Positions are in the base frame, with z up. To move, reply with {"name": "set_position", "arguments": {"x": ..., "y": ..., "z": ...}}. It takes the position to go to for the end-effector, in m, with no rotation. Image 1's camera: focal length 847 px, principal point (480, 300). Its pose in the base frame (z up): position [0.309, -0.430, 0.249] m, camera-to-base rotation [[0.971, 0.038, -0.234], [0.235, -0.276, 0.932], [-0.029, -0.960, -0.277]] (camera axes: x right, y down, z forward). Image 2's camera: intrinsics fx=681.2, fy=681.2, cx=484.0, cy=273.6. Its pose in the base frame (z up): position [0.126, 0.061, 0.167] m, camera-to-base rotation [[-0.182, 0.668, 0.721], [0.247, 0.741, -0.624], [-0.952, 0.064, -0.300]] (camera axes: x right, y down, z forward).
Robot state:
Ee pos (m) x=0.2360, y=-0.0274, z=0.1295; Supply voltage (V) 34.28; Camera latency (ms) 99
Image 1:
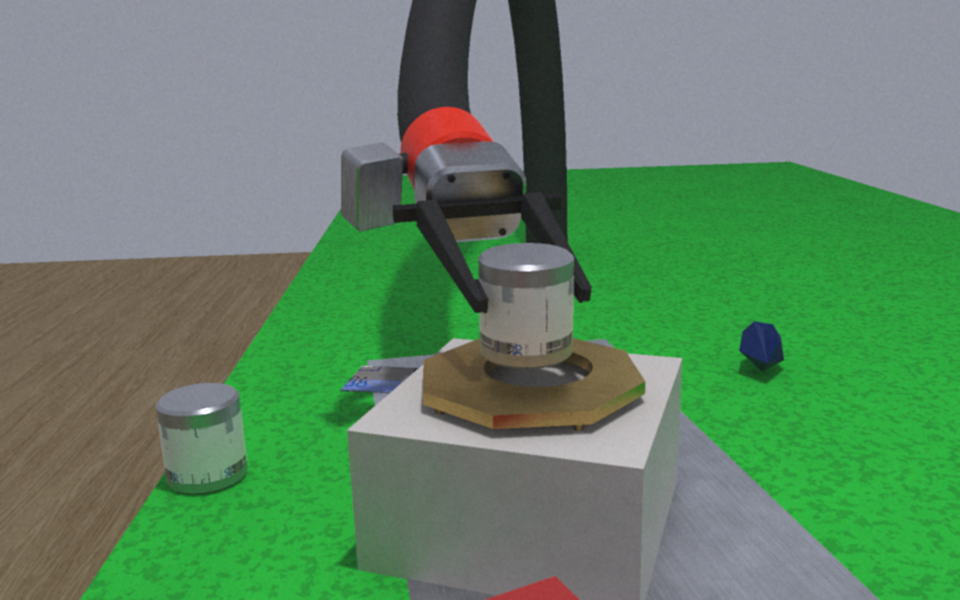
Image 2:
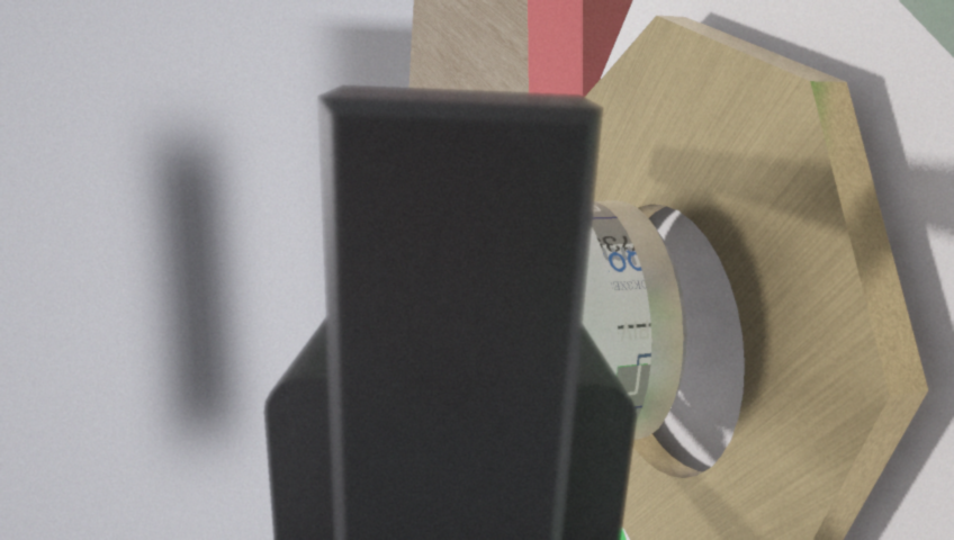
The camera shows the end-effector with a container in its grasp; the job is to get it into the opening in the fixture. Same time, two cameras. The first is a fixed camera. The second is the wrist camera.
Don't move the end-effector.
{"name": "set_position", "arguments": {"x": 0.2360, "y": -0.0274, "z": 0.1295}}

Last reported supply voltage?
34.28 V
